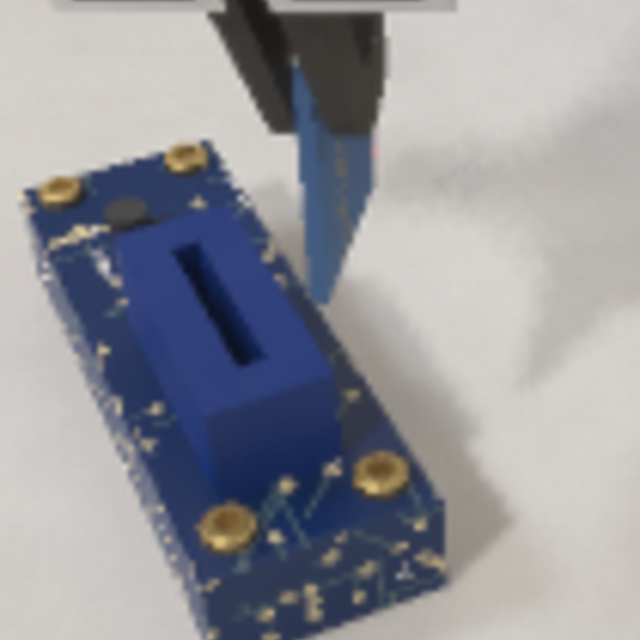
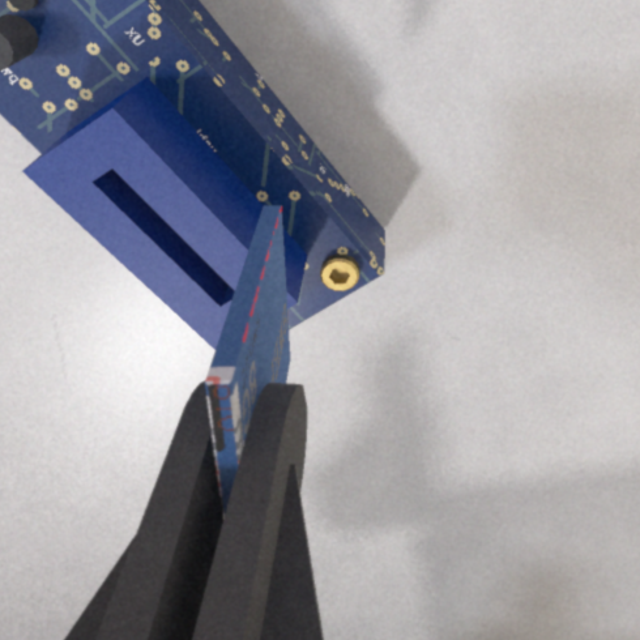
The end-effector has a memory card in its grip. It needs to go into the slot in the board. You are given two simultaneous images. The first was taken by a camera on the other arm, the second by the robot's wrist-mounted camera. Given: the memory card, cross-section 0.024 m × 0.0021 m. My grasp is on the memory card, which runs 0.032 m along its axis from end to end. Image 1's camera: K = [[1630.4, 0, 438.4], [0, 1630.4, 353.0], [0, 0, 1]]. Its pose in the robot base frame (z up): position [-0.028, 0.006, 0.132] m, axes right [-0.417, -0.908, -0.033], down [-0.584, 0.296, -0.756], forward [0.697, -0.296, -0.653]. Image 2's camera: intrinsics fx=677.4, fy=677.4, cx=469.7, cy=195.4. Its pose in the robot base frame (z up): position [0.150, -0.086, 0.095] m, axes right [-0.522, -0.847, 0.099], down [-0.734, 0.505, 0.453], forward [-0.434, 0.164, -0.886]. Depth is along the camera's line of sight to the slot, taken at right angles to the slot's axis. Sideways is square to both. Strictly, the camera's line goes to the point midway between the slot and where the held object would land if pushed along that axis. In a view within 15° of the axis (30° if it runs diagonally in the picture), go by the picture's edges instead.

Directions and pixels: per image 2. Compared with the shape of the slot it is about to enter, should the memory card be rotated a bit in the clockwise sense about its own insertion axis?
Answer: No
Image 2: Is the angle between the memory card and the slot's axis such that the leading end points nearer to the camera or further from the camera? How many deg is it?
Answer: Further, 1°
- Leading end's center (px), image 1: (344, 240)
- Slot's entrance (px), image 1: (216, 301)
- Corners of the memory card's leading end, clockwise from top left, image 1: (358, 182), (375, 183), (328, 305), (310, 303)
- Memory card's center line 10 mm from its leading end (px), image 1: (339, 168)
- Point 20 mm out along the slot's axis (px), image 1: (195, 165)
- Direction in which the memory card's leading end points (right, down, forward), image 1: [0.01, 0.76, 0.65]
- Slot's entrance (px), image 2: (169, 241)
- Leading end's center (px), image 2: (278, 285)
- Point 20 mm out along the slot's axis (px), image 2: (119, 329)
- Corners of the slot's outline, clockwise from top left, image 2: (91, 182), (112, 168), (239, 295), (220, 307)
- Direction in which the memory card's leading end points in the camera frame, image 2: [-0.12, -0.44, 0.89]
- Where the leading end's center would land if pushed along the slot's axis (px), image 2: (289, 242)
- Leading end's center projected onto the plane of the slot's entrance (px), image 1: (350, 314)
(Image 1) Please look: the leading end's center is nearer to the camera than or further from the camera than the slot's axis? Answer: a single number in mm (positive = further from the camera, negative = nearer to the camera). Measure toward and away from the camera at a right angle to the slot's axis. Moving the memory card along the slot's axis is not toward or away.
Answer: -5.5
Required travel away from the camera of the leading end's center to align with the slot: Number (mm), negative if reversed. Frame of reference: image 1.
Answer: 5.5
